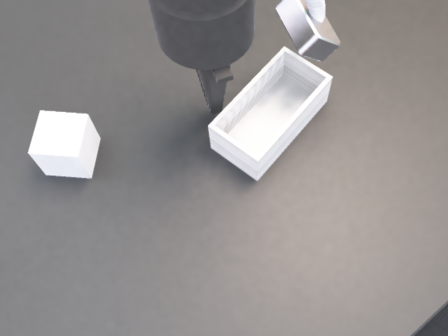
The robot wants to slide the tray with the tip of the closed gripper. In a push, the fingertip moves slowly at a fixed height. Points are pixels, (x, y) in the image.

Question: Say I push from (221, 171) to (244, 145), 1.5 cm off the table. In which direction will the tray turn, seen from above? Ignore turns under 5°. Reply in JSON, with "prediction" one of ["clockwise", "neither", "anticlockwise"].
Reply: {"prediction": "neither"}
